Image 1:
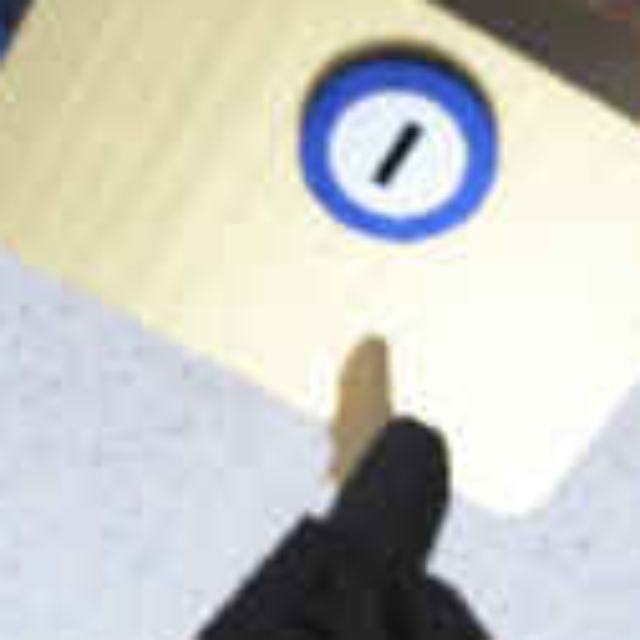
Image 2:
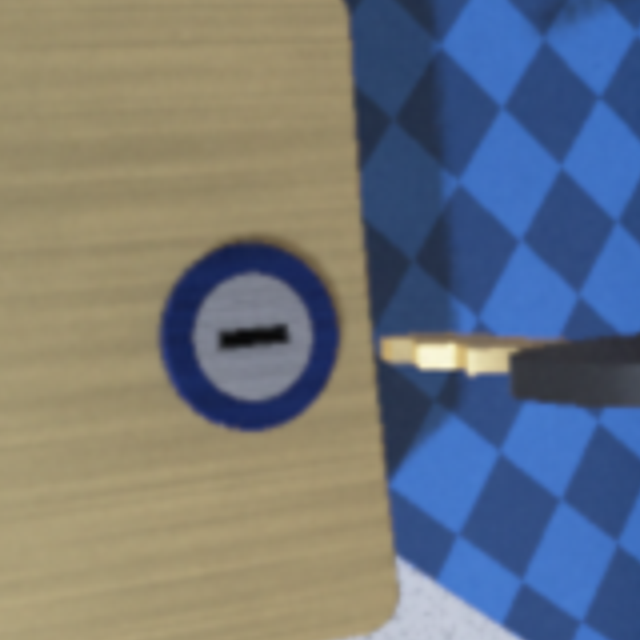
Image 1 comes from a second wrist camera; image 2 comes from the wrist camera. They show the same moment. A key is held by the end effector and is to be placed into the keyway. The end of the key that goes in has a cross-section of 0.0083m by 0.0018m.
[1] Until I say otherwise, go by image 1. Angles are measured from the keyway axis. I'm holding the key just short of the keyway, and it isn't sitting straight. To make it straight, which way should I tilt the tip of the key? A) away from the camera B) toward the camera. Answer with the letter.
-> B
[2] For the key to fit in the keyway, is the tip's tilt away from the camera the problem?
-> Yes
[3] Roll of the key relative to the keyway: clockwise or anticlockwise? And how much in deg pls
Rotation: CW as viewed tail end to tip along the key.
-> 0°
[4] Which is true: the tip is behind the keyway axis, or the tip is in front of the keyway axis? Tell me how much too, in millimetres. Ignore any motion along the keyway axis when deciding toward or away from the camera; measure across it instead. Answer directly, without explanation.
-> 0.0 mm
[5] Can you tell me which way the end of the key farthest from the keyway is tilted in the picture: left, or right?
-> Right
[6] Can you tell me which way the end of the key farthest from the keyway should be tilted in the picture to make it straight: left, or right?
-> Left
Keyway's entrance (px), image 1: [397, 154]
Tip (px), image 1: [355, 360]
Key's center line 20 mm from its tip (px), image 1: [359, 464]
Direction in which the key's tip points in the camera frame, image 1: [0.01, -0.43, 0.90]
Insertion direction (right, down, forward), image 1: [0.13, -0.55, 0.83]
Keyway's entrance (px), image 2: [253, 337]
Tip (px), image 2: [393, 346]
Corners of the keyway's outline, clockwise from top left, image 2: [216, 330], [288, 323], [289, 343], [218, 351]
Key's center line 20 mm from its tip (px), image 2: [533, 357]
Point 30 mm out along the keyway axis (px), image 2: [345, 342]
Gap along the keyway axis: 42.1 mm
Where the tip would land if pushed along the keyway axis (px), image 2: [253, 338]
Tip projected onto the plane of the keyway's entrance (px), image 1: [398, 154]
